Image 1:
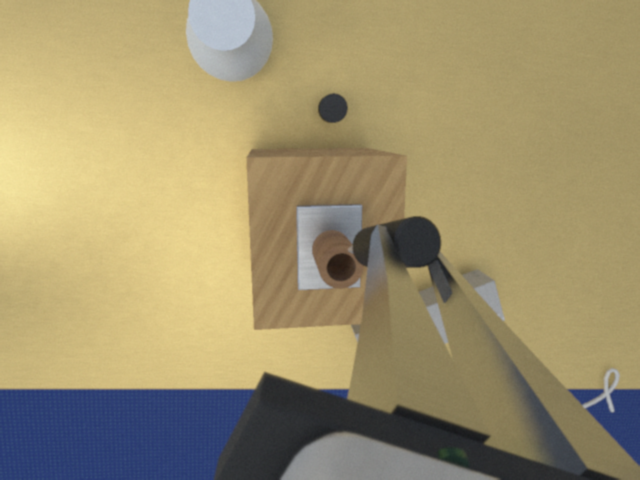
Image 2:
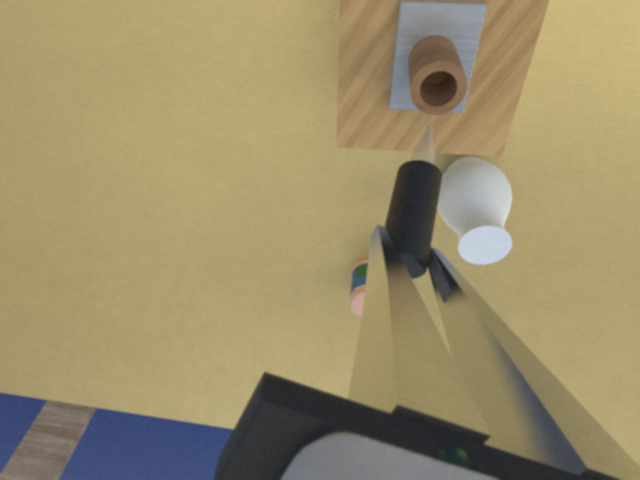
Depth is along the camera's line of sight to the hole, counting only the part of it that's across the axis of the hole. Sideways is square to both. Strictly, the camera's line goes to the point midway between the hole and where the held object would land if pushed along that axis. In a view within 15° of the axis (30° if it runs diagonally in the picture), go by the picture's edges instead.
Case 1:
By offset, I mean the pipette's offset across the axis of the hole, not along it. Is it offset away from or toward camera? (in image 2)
Away

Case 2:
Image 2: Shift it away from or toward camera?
Toward

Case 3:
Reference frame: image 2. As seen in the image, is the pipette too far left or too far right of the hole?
Too far left

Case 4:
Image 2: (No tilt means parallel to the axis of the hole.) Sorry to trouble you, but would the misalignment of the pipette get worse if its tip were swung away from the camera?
No

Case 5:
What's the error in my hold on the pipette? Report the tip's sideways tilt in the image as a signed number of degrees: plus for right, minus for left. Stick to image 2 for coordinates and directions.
14°
